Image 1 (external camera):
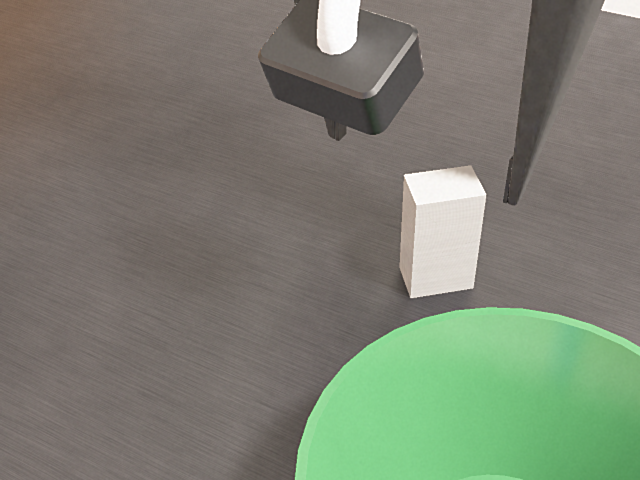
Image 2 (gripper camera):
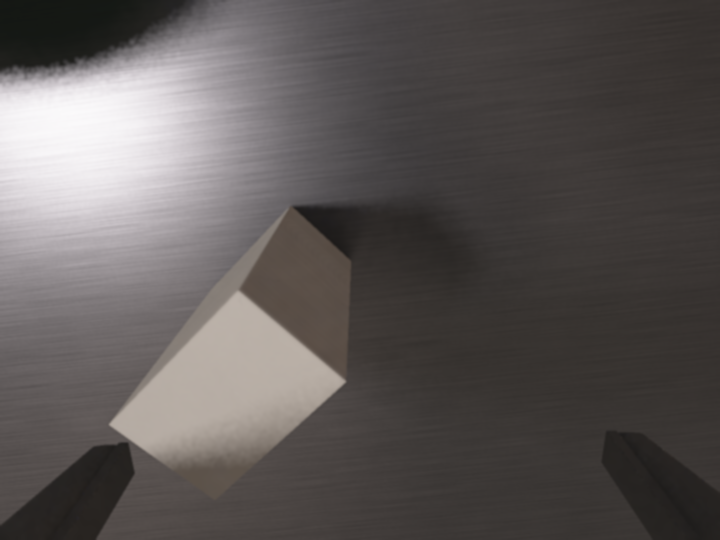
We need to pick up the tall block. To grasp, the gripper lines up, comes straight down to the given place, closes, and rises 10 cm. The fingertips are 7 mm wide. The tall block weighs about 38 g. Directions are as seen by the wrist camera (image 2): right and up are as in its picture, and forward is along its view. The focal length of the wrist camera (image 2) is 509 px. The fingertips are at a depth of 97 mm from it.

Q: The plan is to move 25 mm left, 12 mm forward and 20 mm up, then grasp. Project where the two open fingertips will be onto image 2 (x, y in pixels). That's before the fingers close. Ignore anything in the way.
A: [42, 341] and [459, 331]

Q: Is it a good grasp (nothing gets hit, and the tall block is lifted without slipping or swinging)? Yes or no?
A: Yes

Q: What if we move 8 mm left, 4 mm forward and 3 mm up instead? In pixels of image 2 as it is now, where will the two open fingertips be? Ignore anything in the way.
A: [103, 436] and [555, 426]

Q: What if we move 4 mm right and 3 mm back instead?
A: [145, 462] and [628, 450]

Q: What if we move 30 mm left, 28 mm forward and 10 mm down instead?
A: [59, 455] and [425, 446]

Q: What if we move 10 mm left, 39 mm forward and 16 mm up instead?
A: [161, 345] and [496, 337]

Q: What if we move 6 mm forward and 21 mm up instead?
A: [145, 345] and [588, 334]

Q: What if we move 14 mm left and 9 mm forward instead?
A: [86, 440] and [514, 430]
